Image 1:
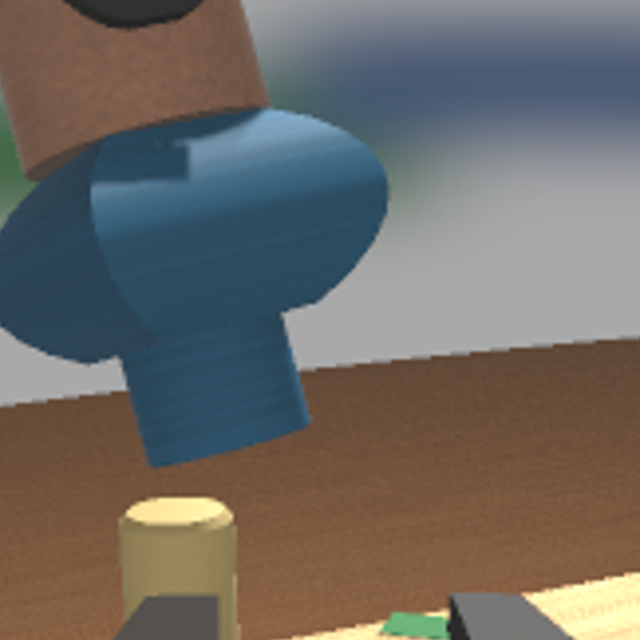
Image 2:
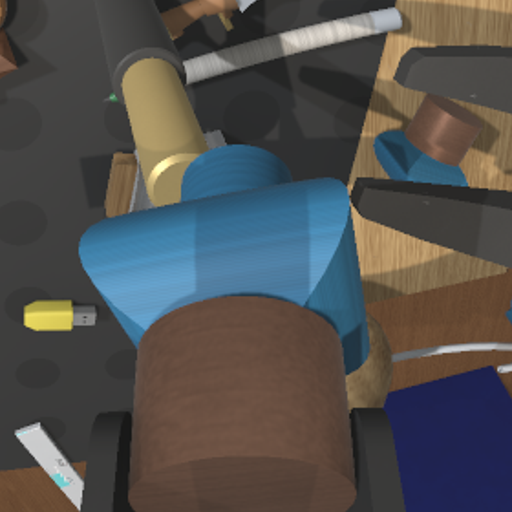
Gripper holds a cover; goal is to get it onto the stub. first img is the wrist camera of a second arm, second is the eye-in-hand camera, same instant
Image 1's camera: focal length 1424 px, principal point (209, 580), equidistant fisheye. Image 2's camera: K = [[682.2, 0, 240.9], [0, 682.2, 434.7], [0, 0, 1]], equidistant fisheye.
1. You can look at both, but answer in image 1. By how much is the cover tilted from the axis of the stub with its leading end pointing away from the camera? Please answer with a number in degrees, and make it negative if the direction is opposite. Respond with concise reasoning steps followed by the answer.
If it were straight, the cover would be seen about 76° from end-on
It's seen about 86° from end-on
Its rear end leans 86 - 76 = 10° further from the camera, so its leading end points nearer to the camera
Answer: -10
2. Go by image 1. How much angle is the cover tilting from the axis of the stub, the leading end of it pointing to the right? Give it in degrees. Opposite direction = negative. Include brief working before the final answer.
Leading end at (230, 445)
30 mm back along its center line: (162, 195)
If it were straight, that would be at (218, 185)
The difference has a component of 56.7 px to the left
At about 8.85 px/mm, that's 56.7 / 8.85 = 6.4 mm
Its rear end leans asin(6.4 / 30) = 12° that way, so its leading end points to the right
Answer: +12
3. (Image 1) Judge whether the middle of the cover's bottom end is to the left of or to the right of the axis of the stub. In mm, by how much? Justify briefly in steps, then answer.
Leading end at (230, 445), stub at (175, 510)
Gap along the axis ≈ 9.3 mm
Pushed straight on, it lands at (233, 522)
Its miss has a component of 56.9 px to the right
Scale that way ≈ 8.36 px/mm
Offset = 56.9 / 8.36 = 6.8 mm
Answer: 6.8 mm right
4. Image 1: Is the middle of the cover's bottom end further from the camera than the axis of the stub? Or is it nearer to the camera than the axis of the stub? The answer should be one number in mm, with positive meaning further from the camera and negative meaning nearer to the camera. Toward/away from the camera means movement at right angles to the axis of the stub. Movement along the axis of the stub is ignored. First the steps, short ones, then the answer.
Image 1: leading end at (230, 445), stub at (175, 510)
Image 2: leading end at (237, 185), stub at (184, 187)
Let g be the gap along the axis, d the offset away from image 1's camera, and s the offset to the right in image 1
s ≈ 6.8 mm
In image 1 it looks 7.1 mm out along the axis: 0.96 g + 0.28 d - 0.01 s = 7.1
In image 2 it looks 8.8 mm across the axis (right is positive): -0.91 d + 0.42 s = 8.8
Solving: g = 9.4 mm, d = -6.5 mm
Answer: -6.5
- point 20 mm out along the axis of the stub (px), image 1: (167, 348)
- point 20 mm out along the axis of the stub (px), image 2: (205, 251)
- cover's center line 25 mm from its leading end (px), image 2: (238, 296)
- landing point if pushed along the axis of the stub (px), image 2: (225, 159)
